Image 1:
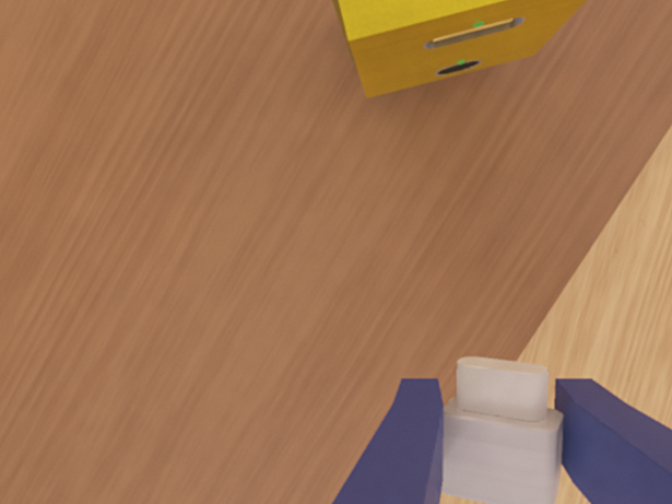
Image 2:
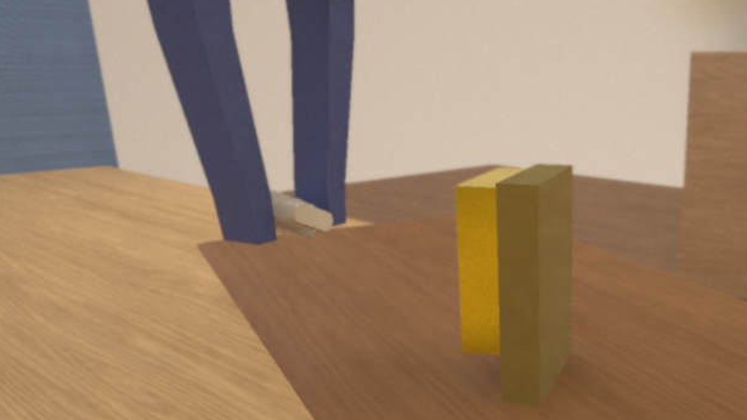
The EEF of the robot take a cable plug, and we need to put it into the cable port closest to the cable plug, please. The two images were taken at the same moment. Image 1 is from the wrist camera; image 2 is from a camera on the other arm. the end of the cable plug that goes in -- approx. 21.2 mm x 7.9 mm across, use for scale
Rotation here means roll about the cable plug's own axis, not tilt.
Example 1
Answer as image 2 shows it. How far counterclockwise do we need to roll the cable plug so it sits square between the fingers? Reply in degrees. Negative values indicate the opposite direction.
24

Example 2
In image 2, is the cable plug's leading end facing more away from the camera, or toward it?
Toward

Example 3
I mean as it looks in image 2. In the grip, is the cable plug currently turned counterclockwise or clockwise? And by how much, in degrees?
Clockwise, 24 degrees
